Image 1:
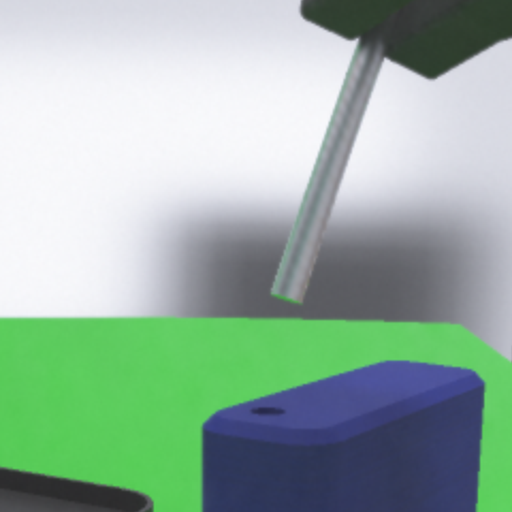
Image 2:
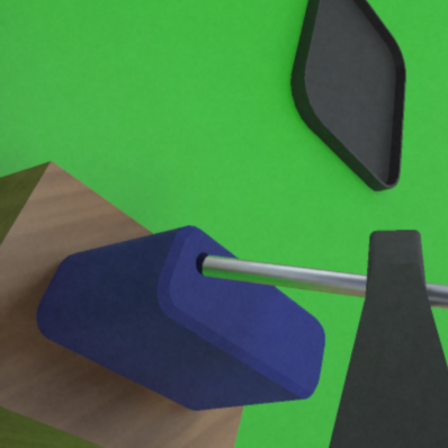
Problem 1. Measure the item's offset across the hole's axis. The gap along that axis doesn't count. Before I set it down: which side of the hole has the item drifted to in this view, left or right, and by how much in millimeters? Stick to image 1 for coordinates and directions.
Right, 2.0 millimeters
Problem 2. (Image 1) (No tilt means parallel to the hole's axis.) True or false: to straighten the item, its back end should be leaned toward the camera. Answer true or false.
true
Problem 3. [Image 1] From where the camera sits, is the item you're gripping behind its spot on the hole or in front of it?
In front
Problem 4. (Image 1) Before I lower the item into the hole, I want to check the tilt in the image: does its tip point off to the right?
No
